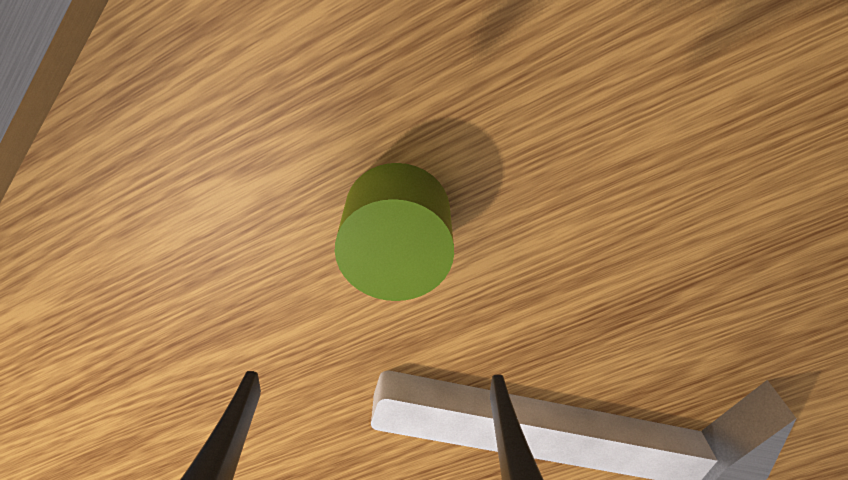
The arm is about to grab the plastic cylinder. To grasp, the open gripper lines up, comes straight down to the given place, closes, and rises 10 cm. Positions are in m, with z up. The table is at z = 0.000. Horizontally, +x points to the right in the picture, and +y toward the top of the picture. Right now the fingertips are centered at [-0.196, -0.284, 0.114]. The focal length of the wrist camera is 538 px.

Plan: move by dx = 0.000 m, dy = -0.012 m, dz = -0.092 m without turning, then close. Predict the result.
It's held firmly, and lifts cleanly.

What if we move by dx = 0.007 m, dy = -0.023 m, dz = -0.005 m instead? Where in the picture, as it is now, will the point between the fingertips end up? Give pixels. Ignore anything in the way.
[403, 424]

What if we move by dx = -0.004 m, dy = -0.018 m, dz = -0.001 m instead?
[365, 423]

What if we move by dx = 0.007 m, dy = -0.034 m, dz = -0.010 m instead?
[403, 435]

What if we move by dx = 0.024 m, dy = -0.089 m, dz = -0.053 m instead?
[445, 439]

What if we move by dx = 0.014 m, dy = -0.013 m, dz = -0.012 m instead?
[425, 384]
